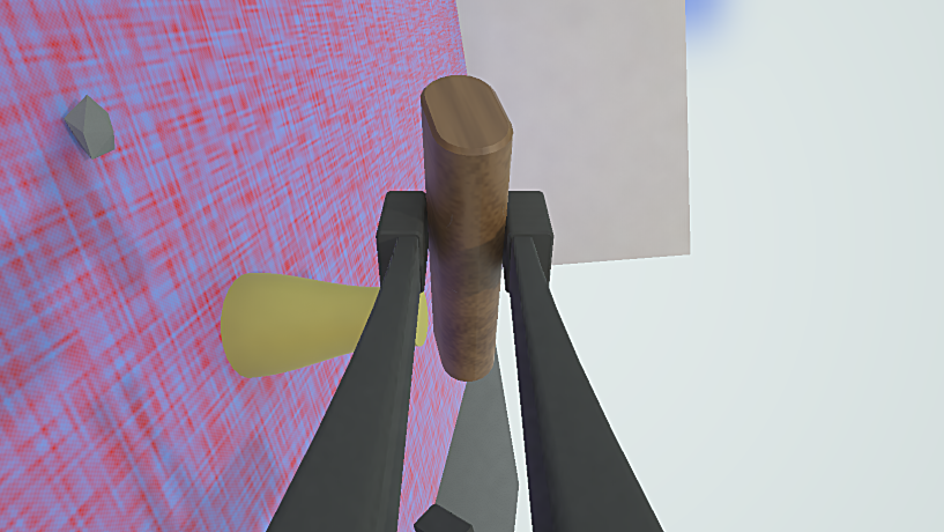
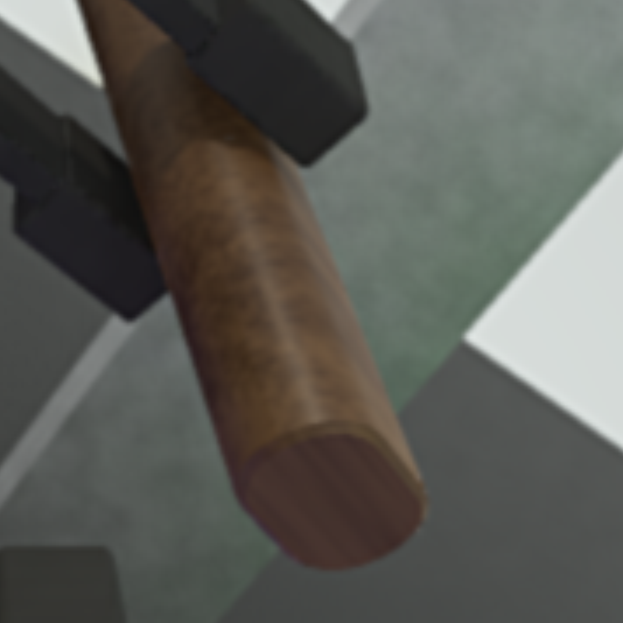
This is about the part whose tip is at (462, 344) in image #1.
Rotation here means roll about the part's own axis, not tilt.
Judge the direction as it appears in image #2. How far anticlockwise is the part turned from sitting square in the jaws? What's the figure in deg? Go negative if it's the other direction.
-14
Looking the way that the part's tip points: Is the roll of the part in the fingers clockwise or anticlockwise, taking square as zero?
Anticlockwise
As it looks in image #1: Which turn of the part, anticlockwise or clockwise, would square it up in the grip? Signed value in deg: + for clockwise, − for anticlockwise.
14
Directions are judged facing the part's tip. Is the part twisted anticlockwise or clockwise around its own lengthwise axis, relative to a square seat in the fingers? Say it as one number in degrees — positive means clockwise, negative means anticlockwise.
14
